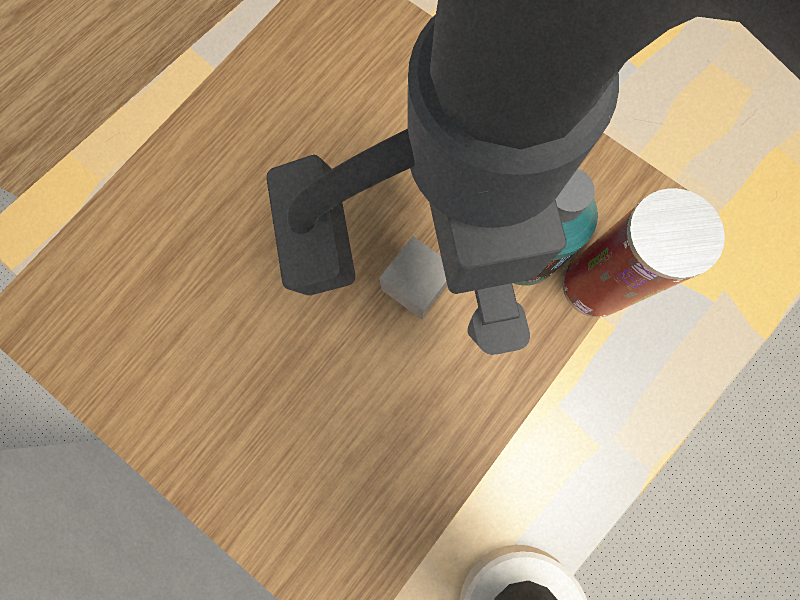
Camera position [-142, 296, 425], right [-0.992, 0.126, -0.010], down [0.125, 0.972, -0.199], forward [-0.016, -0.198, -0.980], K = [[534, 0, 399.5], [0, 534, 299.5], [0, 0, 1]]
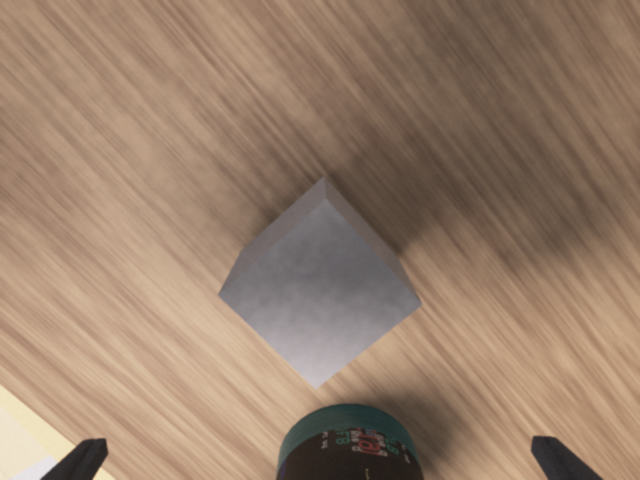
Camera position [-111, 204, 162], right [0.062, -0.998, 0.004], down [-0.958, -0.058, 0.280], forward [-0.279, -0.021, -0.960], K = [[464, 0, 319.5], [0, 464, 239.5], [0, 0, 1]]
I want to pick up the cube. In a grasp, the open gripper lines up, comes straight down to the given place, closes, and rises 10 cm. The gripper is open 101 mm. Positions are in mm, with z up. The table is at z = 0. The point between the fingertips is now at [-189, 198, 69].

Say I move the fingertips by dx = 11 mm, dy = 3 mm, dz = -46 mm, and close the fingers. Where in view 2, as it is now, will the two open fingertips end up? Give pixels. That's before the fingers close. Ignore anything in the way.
[159, 316] and [467, 314]

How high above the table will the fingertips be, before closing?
23 mm

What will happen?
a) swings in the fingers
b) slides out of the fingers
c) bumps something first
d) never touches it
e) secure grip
b

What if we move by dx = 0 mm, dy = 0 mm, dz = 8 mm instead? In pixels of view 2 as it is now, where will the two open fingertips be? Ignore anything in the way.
[93, 468] and [545, 466]

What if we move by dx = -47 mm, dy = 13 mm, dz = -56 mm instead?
[146, 441] and [410, 439]

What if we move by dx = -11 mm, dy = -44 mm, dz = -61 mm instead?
[300, 360] and [569, 359]

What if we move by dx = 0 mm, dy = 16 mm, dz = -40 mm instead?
[113, 355] and [428, 353]
